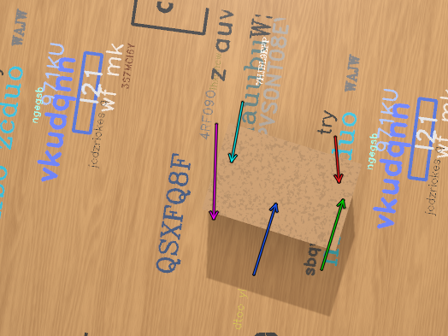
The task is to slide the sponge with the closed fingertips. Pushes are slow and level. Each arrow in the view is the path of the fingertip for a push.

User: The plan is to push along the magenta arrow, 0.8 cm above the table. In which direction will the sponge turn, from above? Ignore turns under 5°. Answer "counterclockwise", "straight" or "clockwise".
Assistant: counterclockwise
